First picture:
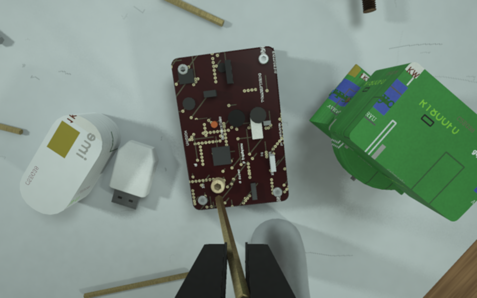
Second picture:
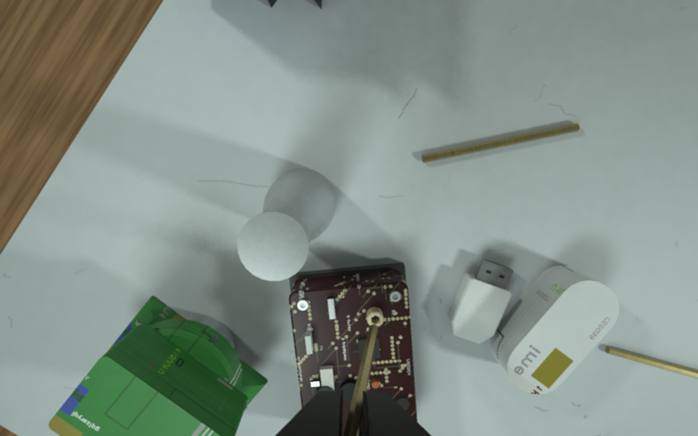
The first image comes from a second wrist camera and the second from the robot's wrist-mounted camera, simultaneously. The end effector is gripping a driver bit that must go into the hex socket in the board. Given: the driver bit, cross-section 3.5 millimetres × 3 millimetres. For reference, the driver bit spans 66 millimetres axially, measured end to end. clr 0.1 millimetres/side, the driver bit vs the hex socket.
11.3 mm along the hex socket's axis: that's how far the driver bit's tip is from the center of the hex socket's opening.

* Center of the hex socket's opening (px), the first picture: (217, 186)
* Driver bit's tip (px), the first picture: (218, 198)
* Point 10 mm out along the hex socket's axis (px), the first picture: (215, 193)
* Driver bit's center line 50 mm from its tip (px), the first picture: (233, 260)
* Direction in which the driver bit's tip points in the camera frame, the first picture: [-0.14, -0.16, 0.98]
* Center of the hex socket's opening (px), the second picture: (375, 319)
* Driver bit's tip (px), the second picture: (373, 328)
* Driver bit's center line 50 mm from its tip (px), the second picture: (355, 415)
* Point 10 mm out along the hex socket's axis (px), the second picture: (377, 331)
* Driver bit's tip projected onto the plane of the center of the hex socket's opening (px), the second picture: (371, 315)
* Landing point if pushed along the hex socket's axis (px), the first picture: (221, 190)

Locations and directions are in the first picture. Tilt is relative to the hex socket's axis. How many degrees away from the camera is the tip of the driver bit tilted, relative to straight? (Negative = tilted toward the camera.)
3°

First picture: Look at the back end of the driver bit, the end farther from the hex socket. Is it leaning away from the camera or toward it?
Toward it

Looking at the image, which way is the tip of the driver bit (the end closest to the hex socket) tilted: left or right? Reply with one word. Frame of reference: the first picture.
left

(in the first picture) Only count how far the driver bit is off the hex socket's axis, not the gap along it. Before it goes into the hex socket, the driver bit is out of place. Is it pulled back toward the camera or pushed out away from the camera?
Pushed out

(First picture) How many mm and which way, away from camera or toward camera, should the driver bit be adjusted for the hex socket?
1.3 mm toward the camera.

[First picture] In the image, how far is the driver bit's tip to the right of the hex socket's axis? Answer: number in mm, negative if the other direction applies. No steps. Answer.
2.0

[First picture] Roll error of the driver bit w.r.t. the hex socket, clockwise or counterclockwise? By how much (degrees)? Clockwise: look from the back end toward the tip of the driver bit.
Hard to tell from this view: somewhere between 15° clockwise and 13° counterclockwise. I'd look again from closer, or from another side.
